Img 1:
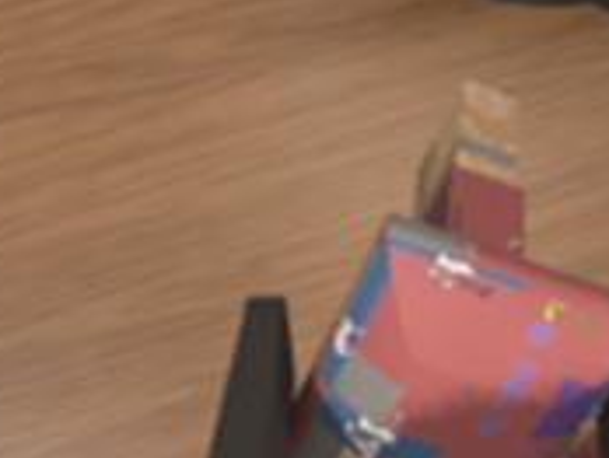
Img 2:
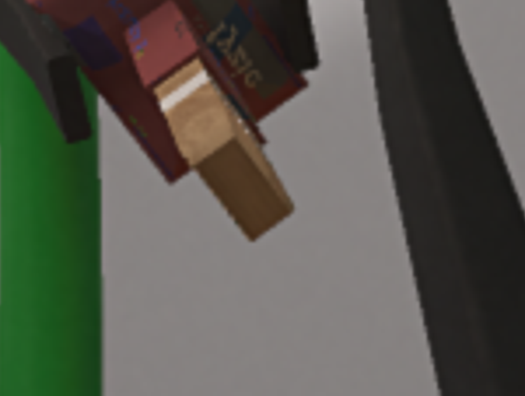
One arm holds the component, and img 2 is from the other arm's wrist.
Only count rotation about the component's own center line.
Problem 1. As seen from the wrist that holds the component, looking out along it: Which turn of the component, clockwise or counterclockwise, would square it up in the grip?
counterclockwise
